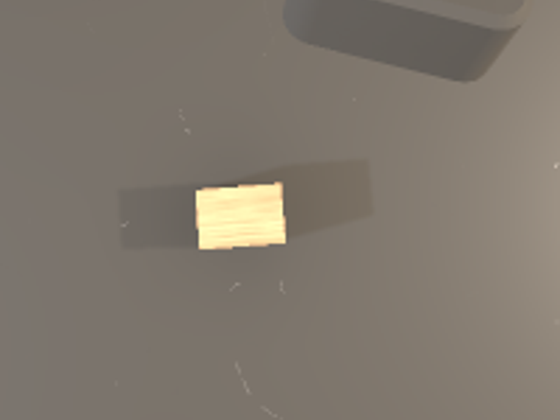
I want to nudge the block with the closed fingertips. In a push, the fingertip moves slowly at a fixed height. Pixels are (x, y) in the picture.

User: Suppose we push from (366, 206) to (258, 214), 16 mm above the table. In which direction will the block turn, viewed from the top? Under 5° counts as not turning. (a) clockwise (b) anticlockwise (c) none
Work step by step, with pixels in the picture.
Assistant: In the picture, it goes mostly left.
The center of mass is at (239, 216).
The push's line passes through the center of mass.
Pushing left, through the center of mass, slides it with almost no turn.
Answer: c
